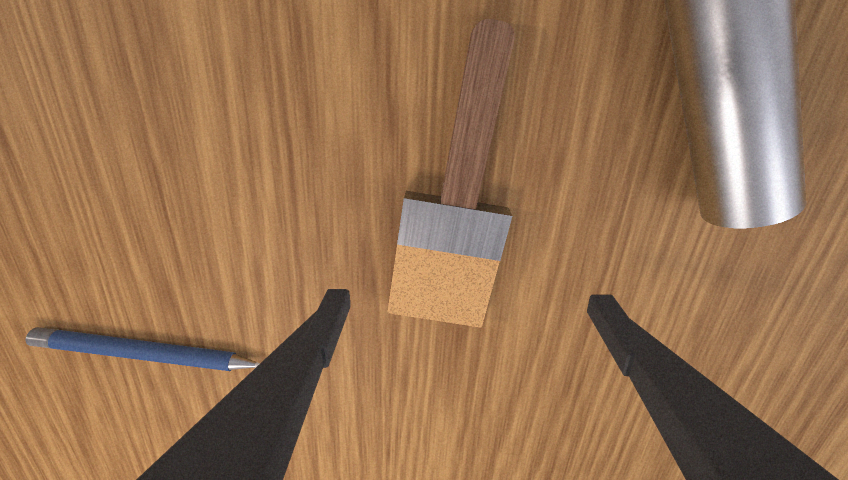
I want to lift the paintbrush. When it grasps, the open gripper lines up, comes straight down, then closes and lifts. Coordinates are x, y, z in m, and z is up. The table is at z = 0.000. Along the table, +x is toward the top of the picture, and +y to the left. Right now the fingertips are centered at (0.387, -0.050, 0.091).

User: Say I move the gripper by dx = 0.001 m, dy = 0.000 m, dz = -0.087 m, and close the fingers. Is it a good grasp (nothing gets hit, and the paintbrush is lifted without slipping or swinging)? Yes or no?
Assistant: Yes

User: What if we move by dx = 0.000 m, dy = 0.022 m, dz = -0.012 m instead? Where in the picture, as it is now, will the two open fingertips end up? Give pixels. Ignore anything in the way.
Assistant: (298, 279) and (515, 283)

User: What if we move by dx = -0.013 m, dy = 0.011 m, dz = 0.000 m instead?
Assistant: (321, 328) and (548, 334)

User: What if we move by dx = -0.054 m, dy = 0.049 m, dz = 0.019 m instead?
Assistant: (213, 454) and (434, 462)

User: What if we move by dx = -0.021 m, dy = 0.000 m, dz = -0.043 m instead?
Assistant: (373, 286) and (547, 289)

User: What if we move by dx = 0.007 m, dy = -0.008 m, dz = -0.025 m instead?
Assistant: (382, 247) and (589, 250)

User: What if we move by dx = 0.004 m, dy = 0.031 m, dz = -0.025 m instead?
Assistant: (284, 252) and (485, 255)

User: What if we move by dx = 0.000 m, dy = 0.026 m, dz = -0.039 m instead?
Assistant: (309, 247) and (494, 250)

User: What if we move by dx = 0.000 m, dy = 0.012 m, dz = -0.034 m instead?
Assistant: (339, 252) and (530, 255)
